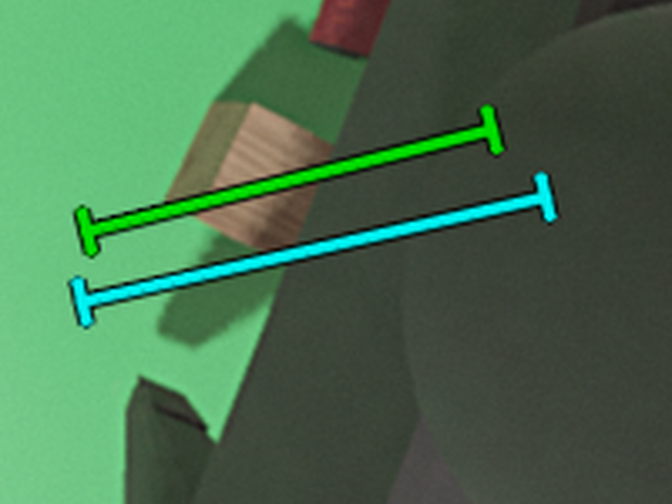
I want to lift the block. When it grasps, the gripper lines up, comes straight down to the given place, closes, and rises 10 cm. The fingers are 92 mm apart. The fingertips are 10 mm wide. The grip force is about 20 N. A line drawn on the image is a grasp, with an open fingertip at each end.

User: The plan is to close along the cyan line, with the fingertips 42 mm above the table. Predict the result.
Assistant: The fingers miss it, and close on air.
